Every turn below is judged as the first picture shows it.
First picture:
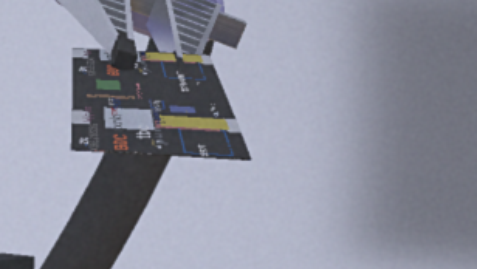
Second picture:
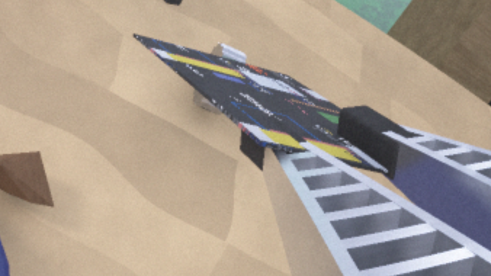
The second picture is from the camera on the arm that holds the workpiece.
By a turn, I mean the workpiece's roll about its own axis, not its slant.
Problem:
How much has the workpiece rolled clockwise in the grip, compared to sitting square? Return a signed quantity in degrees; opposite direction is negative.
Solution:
-17.4

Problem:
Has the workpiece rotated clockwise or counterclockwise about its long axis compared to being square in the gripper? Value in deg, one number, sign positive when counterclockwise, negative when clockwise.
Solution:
+17.4

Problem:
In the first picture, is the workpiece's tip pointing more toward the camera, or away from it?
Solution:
toward

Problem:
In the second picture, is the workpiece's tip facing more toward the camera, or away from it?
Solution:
away
